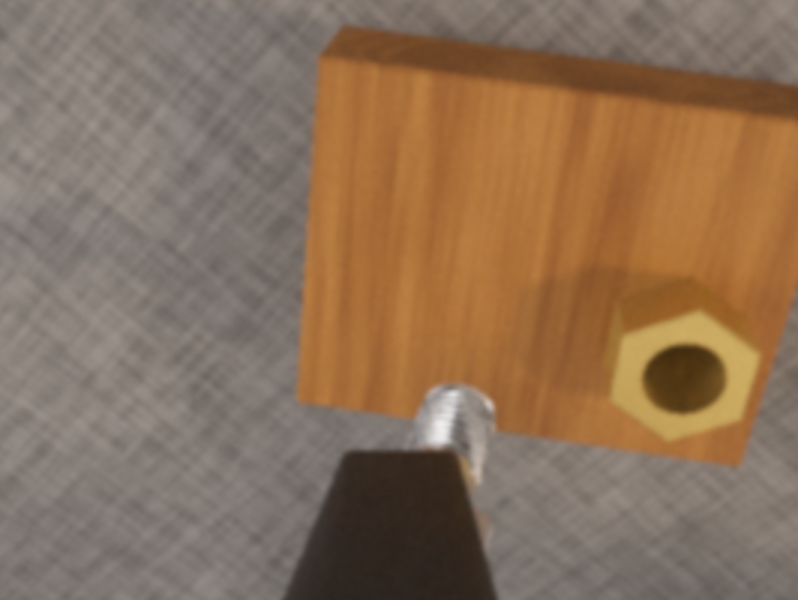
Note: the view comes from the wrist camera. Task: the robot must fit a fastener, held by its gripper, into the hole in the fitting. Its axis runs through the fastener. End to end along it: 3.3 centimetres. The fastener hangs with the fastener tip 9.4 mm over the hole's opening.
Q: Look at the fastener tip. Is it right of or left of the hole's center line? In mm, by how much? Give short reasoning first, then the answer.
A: Leading end at (458, 413), hole at (684, 379)
Gap along the axis ≈ 9.4 mm
Pushed straight in, it lands at (462, 374)
Its miss has a component of 220.2 px left
Scale that way ≈ 7.35 px/mm
Offset = 220.2 / 7.35 = 30.0 mm
So: left, 30.0 mm
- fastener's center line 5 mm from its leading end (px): (451, 436)
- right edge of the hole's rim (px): (727, 376)
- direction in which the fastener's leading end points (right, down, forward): [0.22, -0.45, 0.87]
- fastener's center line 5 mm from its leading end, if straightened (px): (456, 435)
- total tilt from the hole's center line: 8 deg
